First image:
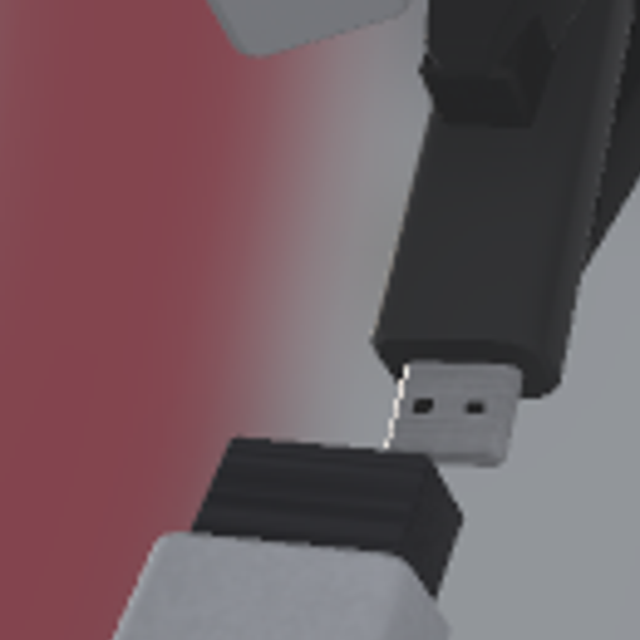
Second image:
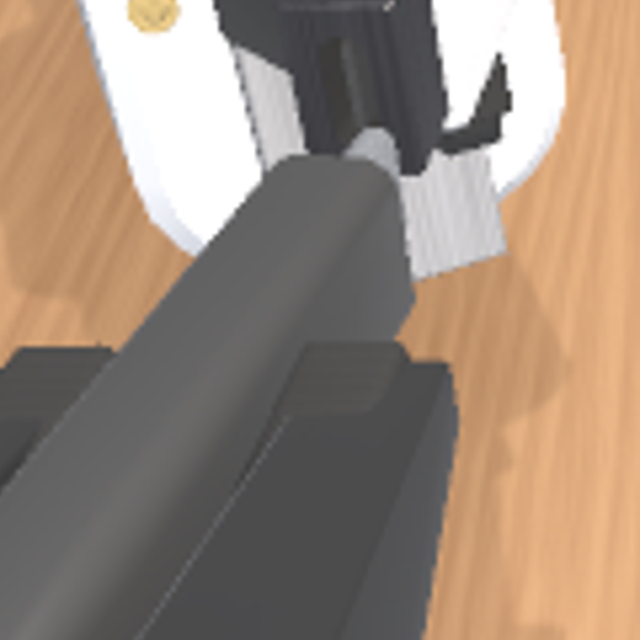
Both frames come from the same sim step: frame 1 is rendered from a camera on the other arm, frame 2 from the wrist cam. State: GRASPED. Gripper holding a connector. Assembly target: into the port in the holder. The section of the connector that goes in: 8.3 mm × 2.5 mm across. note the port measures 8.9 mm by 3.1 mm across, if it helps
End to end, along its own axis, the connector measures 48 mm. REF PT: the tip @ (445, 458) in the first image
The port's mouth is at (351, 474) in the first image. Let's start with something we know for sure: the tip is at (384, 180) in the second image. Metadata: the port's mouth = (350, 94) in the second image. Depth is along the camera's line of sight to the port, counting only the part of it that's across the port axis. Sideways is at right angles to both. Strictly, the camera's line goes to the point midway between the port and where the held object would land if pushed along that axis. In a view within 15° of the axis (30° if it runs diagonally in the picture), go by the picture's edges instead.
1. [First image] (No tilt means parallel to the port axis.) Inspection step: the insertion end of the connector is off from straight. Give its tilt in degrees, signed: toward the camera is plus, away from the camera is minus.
-3°
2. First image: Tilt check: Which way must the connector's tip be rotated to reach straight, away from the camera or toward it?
The tip must be rotated 3° toward the camera.
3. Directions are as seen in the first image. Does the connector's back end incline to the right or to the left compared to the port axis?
left
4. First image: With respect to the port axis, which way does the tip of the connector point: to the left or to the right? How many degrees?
right, 6°
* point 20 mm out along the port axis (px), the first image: (441, 241)
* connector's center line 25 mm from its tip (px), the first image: (512, 161)
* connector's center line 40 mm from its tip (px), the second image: (81, 610)
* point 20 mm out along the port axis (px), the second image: (255, 276)
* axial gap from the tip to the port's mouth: 3 mm
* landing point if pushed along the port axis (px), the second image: (396, 152)
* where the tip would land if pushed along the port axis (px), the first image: (430, 500)
